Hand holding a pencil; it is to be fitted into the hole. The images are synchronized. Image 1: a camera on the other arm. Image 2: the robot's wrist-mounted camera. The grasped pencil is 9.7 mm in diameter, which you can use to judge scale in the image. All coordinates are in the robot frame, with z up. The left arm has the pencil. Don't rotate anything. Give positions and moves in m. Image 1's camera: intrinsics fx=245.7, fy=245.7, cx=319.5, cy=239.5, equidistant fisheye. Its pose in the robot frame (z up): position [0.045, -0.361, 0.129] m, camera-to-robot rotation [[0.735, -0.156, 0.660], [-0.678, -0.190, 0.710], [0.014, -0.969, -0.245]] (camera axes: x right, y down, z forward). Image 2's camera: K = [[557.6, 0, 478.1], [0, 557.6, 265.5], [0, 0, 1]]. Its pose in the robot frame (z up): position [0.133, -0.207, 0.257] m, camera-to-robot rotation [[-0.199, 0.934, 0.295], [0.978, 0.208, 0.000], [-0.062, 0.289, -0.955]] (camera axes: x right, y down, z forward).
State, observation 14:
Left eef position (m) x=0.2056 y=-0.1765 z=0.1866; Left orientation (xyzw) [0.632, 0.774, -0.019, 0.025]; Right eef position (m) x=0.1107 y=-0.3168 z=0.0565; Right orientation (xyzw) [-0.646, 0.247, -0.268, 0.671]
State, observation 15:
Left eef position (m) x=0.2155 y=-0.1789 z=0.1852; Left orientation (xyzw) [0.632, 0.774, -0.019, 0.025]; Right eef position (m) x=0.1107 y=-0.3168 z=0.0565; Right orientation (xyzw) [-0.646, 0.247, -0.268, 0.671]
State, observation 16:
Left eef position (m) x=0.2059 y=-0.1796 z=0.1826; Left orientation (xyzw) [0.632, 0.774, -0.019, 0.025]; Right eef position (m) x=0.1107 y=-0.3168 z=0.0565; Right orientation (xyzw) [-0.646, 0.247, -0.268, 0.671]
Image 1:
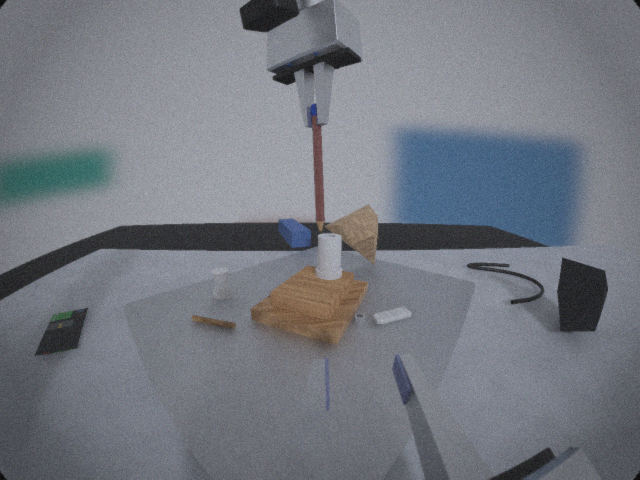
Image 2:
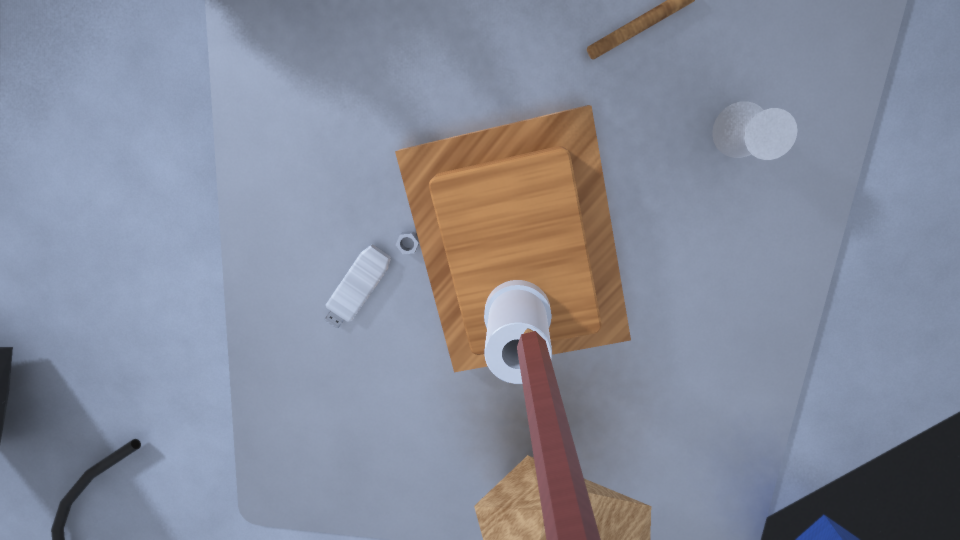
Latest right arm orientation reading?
[-0.646, 0.247, -0.268, 0.671]
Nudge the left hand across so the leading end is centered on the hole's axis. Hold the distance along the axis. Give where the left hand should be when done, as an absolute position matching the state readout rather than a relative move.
x=0.2182 y=-0.1803 z=0.1826
